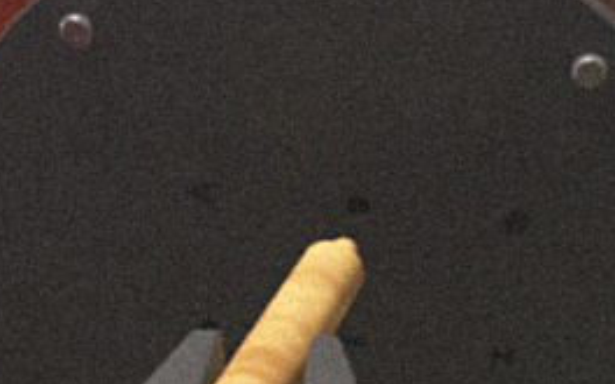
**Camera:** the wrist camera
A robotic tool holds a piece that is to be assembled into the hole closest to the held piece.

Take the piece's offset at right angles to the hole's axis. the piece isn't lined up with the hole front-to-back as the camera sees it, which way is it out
forward, toward the camera
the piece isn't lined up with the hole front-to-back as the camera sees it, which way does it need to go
back, away from the camera
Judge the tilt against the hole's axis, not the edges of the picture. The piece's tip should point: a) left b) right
a
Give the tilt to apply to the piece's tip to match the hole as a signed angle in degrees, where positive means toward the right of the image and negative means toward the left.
-7°
